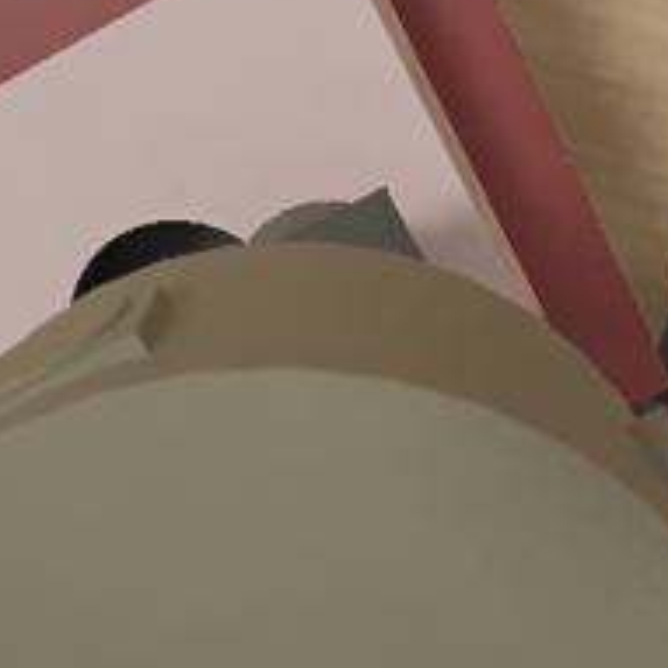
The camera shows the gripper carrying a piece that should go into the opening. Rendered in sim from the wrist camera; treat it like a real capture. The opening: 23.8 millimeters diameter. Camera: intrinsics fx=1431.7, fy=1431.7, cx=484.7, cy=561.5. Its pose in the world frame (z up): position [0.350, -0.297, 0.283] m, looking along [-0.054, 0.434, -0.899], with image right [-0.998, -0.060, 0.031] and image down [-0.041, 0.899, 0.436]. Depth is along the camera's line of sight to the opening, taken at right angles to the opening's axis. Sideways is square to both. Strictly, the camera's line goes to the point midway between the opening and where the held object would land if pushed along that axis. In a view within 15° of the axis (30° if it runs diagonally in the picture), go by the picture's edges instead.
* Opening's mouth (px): (184, 334)
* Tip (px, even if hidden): (333, 301)
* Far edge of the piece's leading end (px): (297, 387)
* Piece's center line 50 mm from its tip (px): (318, 497)
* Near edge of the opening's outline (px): (223, 230)
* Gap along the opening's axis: 2.1 mm
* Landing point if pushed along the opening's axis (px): (334, 296)
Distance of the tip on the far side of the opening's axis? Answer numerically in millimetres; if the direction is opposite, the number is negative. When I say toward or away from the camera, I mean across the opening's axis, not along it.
-10.1
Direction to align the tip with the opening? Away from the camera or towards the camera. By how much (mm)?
Away, 10.1 mm
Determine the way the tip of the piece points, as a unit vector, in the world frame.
[0.04, 0.00, -1.00]
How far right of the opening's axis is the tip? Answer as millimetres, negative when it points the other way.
12.7
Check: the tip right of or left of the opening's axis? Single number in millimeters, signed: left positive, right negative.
-12.7
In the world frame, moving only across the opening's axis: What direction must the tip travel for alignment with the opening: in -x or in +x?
+x
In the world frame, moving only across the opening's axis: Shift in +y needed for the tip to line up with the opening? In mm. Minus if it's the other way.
4.9
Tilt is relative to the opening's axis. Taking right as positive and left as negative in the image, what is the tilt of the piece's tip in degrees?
-2°
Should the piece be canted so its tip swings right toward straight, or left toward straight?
Right
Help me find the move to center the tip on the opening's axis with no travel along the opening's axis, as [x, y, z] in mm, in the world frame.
[15.4, 4.9, 0.0]
